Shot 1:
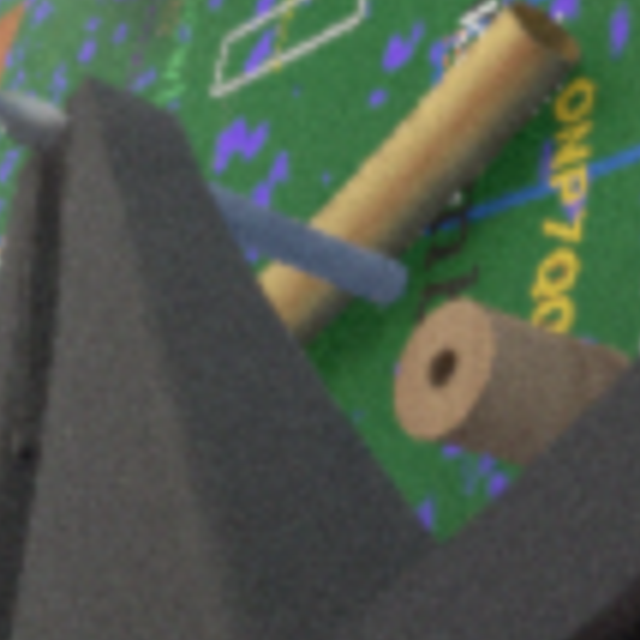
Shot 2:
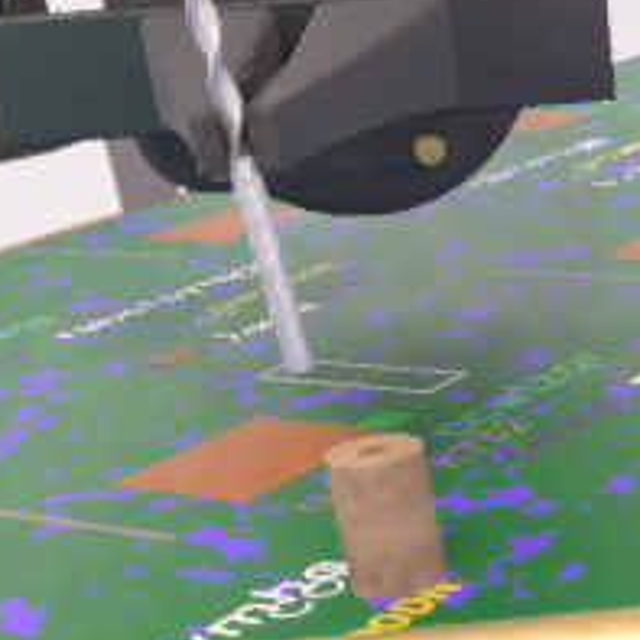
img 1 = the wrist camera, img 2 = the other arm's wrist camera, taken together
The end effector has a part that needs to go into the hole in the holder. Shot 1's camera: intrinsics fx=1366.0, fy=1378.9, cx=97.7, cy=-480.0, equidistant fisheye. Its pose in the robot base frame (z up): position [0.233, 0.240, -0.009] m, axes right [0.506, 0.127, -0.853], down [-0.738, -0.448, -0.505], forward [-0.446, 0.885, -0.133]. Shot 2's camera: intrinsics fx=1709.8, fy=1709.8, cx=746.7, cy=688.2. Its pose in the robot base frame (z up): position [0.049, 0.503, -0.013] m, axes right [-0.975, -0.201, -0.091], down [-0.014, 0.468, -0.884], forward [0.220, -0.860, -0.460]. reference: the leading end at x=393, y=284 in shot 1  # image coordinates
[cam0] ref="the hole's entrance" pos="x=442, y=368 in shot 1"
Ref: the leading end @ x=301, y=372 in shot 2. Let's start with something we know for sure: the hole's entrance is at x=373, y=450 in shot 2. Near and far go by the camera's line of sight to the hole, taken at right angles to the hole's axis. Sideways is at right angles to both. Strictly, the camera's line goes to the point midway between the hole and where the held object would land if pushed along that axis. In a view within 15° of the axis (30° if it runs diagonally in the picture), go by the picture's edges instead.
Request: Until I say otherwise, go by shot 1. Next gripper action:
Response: Swing the part's back end 6° to the far side, pivoting on its leading end. Shift the part 5.5 mm toward the bottom of the picture and 4.8 mm to the far side. Then guide it straight in.

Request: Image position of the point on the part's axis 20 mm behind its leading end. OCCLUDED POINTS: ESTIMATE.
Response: x=204, y=204

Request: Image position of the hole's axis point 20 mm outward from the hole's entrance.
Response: x=258, y=304

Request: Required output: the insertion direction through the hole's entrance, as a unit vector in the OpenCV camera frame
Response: [0.85, 0.50, 0.13]

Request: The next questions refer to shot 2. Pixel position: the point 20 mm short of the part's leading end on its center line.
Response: x=258, y=217

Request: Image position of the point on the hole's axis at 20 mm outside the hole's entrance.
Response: x=343, y=303

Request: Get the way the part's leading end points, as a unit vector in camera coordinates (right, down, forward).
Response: [0.17, 0.90, 0.40]

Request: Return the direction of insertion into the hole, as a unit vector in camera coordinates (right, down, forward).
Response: [0.09, 0.88, 0.46]

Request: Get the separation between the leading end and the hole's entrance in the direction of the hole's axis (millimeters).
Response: 11.5

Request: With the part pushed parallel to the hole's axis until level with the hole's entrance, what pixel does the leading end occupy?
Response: x=319, y=455

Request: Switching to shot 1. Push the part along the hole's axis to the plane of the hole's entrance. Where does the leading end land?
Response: x=496, y=321
